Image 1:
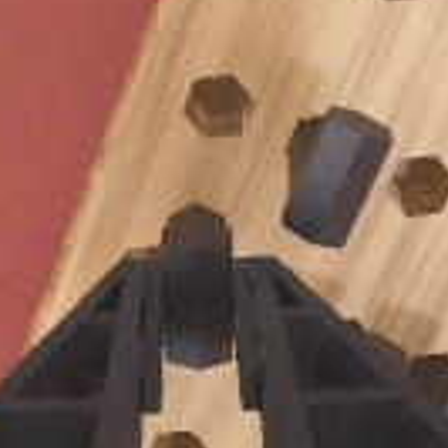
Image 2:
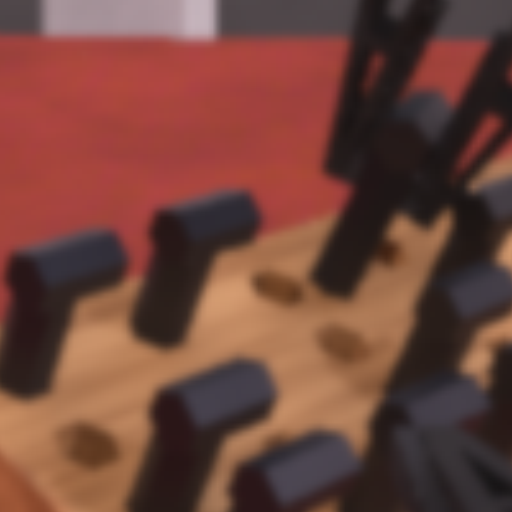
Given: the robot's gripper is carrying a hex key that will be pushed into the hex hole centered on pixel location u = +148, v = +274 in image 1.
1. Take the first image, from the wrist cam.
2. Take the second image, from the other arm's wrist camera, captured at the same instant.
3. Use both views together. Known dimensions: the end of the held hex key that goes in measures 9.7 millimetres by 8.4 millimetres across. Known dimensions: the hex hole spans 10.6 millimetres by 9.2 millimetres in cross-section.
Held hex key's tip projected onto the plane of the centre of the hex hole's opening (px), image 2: [330, 288]
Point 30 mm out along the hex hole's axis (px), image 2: [335, 140]
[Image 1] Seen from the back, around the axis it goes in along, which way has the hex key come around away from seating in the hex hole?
Counterclockwise
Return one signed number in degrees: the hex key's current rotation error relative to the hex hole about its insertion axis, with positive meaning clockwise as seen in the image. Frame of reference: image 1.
-22.9
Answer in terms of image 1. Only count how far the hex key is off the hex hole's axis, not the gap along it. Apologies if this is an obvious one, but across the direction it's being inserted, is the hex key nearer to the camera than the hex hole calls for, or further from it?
nearer
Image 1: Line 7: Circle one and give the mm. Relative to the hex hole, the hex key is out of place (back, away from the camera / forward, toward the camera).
Forward, toward the camera, 9 mm
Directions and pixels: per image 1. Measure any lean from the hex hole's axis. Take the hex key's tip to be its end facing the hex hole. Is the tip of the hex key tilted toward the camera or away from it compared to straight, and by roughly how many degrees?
Away from the camera, 4.0°
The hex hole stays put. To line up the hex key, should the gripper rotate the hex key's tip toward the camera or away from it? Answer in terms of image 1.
Rotate the tip 4.0° toward the camera.
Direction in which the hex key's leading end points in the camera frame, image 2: [-0.35, 0.75, 0.56]
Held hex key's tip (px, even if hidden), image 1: [196, 231]
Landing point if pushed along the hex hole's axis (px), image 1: [196, 229]
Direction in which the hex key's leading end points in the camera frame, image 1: [0.00, -0.32, 0.95]
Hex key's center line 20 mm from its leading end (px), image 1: [197, 282]
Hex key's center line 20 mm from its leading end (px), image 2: [380, 191]
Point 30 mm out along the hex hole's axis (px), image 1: [126, 374]
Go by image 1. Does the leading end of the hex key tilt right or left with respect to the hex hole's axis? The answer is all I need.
Left
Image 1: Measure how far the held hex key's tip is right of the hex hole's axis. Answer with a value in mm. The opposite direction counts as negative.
6
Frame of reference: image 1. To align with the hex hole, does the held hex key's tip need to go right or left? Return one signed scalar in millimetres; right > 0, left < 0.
-6
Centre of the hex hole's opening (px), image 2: [277, 288]
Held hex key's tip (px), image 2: [331, 285]
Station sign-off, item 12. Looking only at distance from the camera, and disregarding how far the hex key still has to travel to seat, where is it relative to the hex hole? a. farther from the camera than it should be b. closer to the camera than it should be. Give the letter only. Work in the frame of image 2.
a
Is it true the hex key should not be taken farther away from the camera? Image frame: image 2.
Yes
